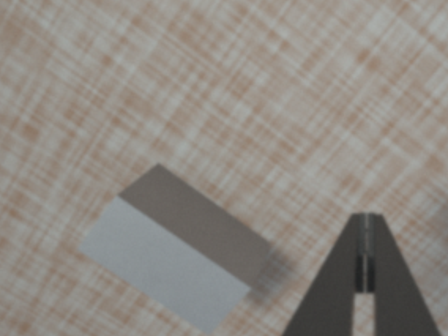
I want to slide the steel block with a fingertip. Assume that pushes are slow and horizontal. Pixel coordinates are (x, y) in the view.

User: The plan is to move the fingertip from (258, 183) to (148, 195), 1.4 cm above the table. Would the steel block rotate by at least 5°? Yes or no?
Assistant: Yes
